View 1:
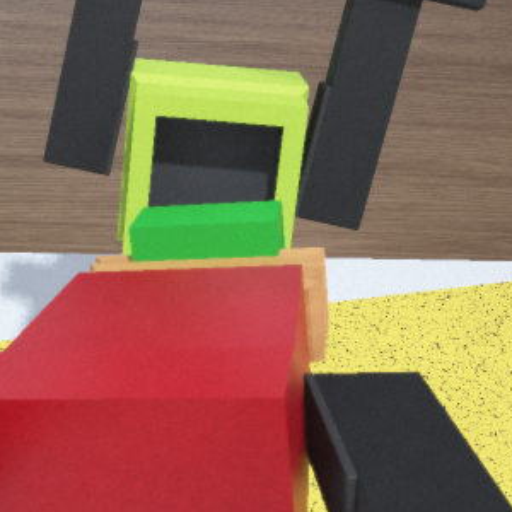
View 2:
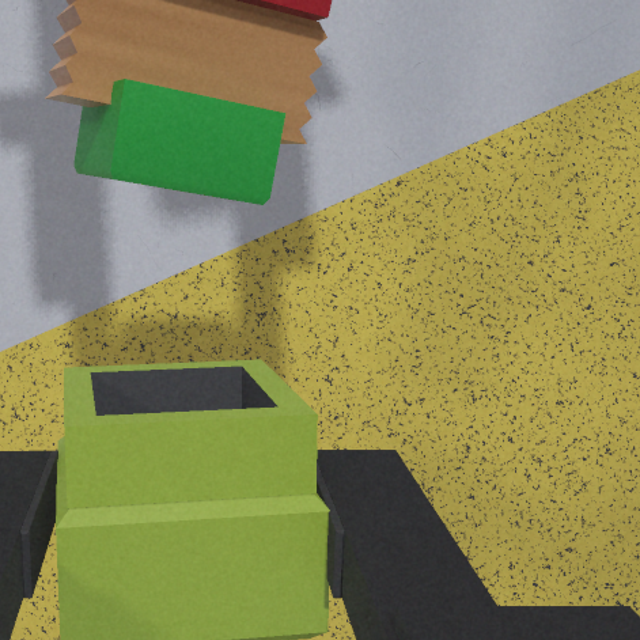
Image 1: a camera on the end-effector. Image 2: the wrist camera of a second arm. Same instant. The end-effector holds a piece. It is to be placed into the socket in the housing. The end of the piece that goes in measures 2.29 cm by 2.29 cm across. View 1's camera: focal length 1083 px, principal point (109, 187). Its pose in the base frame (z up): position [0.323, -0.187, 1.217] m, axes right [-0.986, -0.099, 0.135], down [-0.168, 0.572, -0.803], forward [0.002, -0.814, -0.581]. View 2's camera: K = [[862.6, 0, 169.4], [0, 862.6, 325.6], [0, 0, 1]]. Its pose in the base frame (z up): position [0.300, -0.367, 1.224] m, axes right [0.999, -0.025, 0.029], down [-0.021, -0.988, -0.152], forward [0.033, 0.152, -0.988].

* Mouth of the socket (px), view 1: (213, 182)
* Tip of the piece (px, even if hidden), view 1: (218, 267)
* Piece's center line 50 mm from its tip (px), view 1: (163, 400)
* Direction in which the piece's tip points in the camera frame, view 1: [0.23, -0.26, 0.94]
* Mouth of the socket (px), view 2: (176, 388)
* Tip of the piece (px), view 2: (165, 188)
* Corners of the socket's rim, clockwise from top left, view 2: (90, 372), (242, 366), (278, 407), (96, 415)
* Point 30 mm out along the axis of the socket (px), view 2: (173, 176)
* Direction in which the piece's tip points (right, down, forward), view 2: [-0.17, 0.97, 0.15]
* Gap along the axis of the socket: 28 mm
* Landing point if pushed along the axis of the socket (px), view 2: (168, 377)
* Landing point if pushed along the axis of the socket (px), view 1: (211, 216)

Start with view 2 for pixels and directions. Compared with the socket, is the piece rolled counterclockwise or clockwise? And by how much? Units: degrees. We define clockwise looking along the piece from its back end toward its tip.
Counterclockwise, 11 deg

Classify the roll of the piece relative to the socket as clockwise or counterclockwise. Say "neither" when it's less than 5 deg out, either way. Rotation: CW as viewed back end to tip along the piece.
Counterclockwise

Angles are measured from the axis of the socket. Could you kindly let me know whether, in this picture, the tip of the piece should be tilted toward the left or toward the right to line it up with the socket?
The tip should be tilted toward the right.

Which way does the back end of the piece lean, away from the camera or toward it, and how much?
Away from the camera, 2 degrees.

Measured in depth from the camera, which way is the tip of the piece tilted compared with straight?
Toward the camera

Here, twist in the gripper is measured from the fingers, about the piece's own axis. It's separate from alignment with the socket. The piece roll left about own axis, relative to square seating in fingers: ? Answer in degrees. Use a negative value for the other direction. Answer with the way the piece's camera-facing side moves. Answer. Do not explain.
-5

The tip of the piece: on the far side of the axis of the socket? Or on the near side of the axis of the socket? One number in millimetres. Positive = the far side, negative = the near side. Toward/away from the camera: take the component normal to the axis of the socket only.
7

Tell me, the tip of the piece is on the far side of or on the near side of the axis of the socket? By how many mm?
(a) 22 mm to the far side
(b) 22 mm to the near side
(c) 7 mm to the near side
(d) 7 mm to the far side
d

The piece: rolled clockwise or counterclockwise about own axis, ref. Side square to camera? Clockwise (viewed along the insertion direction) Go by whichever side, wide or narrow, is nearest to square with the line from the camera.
Counterclockwise

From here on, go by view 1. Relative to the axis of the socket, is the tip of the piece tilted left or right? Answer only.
Right

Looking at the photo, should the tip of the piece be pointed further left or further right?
It should be pointed further left.
